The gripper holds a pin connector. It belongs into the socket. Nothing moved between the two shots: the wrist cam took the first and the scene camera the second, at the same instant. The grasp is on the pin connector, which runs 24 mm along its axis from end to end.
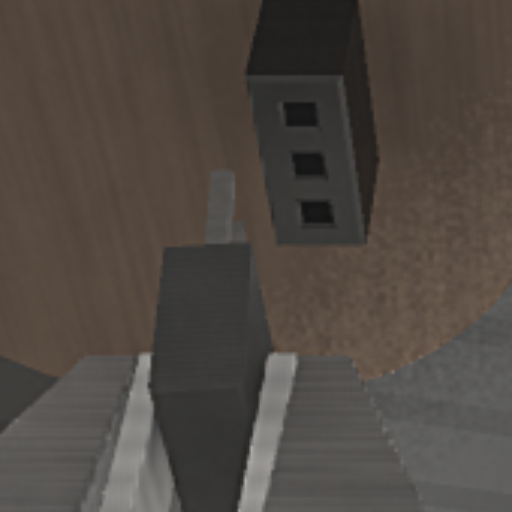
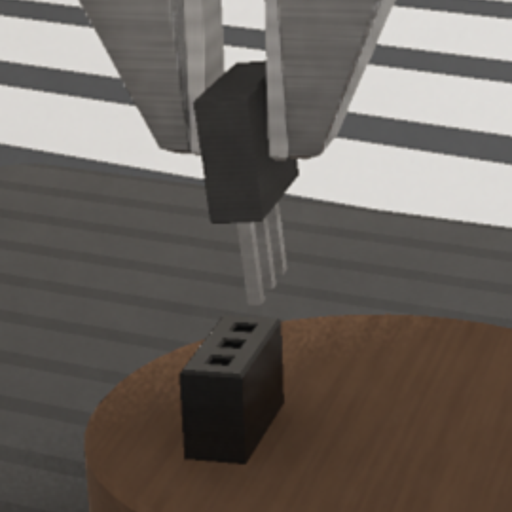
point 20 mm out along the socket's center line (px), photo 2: (224, 178)
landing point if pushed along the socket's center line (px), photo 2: (270, 346)
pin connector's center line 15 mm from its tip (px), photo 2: (251, 159)
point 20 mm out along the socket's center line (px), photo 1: (273, 346)
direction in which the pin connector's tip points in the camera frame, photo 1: [-0.10, -0.72, 0.69]
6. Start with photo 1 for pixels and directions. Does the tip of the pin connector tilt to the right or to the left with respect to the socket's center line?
left
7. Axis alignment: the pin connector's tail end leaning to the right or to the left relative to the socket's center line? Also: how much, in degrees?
right, 5 degrees
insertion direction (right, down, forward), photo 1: [0.00, -0.72, 0.70]
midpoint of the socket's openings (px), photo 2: (231, 343)
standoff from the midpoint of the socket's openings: 7.4 mm
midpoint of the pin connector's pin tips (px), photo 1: (233, 228)
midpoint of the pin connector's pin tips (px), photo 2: (268, 286)
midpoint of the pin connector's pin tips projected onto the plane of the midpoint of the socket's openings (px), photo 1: (247, 165)
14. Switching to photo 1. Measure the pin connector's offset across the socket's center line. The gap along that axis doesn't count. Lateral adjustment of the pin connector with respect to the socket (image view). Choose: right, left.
Right
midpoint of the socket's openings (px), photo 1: (307, 167)
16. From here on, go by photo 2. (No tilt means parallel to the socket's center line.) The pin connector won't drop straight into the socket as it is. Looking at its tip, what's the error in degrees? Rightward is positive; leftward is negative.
+5°
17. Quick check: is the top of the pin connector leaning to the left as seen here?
Yes.
